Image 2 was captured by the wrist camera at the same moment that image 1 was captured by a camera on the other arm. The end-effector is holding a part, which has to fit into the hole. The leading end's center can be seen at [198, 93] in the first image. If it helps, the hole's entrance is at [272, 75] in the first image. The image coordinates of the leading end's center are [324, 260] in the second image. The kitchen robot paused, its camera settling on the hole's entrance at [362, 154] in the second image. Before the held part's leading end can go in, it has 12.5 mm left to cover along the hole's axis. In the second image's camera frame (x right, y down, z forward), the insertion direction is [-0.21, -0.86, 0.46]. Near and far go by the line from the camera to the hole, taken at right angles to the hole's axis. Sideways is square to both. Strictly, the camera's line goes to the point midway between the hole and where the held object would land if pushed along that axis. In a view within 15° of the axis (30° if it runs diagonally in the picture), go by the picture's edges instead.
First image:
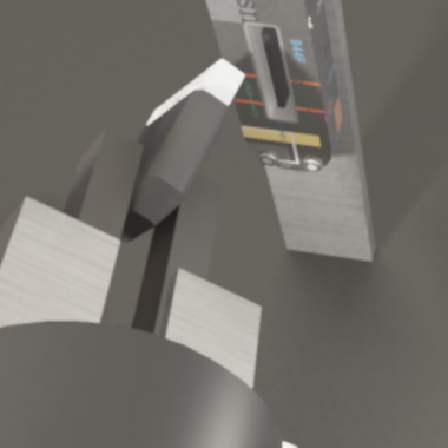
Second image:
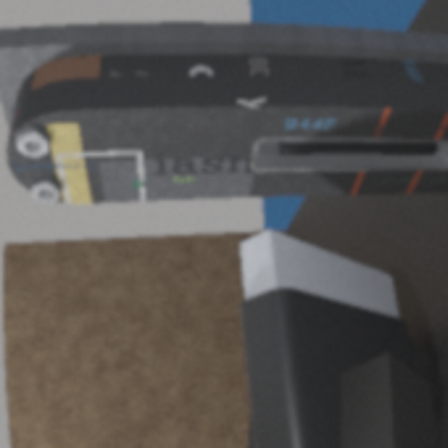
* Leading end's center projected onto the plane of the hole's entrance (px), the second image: [312, 200]
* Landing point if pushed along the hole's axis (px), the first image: [215, 51]
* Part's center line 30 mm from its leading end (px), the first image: [137, 199]
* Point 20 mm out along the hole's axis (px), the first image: [248, 142]

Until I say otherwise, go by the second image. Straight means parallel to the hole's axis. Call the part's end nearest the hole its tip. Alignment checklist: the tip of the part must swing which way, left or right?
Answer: left

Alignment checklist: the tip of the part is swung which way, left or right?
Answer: right

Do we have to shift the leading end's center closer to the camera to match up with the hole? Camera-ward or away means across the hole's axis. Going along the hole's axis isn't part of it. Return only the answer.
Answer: Yes
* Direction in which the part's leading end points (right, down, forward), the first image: [0.27, -0.75, 0.60]

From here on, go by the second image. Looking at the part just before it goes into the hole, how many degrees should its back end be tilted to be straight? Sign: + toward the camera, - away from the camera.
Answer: +6°

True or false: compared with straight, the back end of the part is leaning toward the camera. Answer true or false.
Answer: false
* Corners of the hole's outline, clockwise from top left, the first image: [245, 23], [276, 27], [296, 121], [269, 118]

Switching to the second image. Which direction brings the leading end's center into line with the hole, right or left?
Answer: Right

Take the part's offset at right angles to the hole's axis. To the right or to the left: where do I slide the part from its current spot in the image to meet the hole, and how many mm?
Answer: To the right, 10.0 mm
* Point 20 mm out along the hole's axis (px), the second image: [388, 259]

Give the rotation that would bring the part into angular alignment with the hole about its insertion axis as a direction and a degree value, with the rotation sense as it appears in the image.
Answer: anticlockwise 40 deg

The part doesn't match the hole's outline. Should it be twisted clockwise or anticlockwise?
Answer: anticlockwise
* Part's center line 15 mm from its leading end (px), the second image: [336, 346]
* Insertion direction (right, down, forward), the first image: [0.16, -0.78, 0.60]
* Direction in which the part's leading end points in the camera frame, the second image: [-0.16, -0.92, 0.36]
